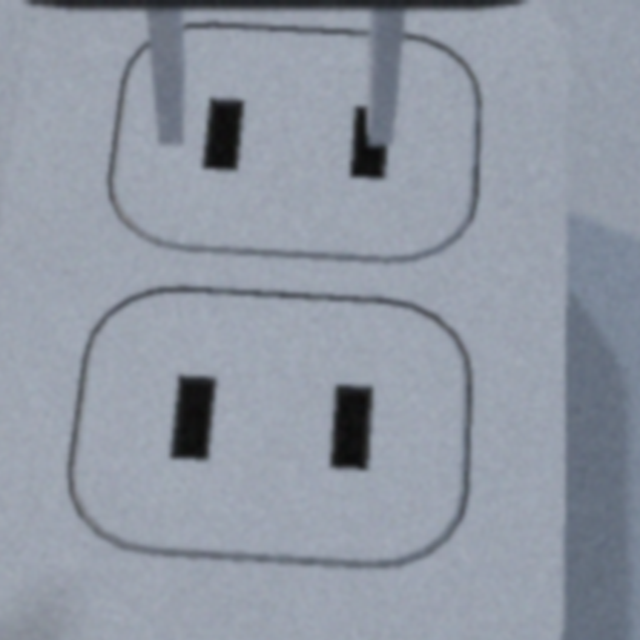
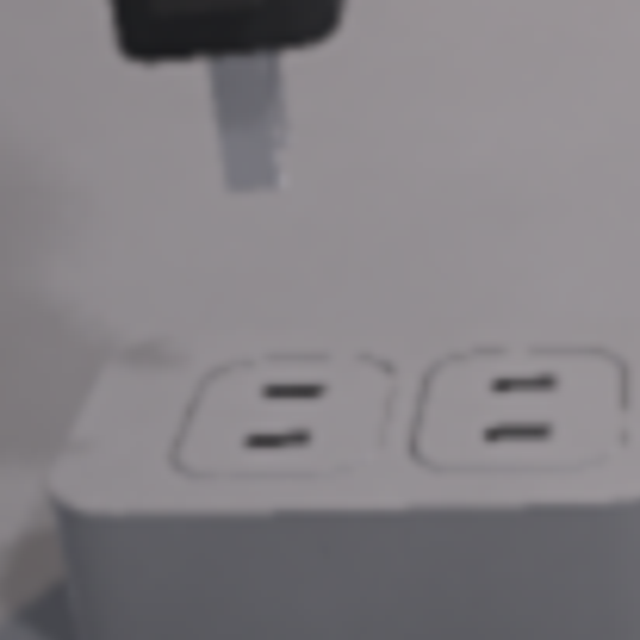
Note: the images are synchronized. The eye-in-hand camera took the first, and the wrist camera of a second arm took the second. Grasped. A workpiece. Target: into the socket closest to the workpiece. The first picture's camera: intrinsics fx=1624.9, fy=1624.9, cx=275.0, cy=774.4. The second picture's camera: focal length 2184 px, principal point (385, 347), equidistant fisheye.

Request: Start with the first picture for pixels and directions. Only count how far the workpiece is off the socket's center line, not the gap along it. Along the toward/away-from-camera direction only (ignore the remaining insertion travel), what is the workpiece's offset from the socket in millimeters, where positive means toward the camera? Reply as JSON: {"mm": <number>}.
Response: {"mm": -0.8}
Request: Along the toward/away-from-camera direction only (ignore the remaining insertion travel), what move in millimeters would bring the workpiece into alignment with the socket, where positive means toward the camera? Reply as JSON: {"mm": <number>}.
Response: {"mm": 0.8}
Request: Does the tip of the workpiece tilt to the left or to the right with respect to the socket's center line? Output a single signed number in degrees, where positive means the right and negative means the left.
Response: 0
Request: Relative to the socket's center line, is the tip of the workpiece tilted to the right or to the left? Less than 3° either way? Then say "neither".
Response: neither
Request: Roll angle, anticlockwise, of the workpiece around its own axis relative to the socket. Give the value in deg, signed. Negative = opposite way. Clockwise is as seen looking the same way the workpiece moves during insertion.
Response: 4
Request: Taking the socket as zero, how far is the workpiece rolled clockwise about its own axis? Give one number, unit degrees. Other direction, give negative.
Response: -4
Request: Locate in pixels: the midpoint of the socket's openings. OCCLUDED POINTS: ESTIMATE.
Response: (272, 422)
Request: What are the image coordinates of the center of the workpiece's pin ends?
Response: (275, 108)
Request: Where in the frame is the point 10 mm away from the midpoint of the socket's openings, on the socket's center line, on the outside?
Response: (272, 345)
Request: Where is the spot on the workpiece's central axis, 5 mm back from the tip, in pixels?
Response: (275, 45)
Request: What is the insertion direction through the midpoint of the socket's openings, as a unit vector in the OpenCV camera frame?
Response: [0.00, 0.37, 0.93]
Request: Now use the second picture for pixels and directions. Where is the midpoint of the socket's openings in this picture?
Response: (285, 414)
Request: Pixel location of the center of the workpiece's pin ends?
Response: (260, 169)
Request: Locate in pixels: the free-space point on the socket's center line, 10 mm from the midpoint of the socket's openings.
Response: (276, 342)
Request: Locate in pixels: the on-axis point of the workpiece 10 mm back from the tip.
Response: (249, 89)
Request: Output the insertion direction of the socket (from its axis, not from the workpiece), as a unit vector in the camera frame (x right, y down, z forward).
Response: [0.10, 0.90, 0.43]
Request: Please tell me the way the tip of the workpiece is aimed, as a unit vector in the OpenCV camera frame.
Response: [0.11, 0.89, 0.43]
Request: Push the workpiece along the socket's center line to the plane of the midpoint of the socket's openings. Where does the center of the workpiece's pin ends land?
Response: (292, 415)
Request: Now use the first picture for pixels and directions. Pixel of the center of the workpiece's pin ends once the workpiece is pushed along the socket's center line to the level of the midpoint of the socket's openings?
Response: (275, 413)
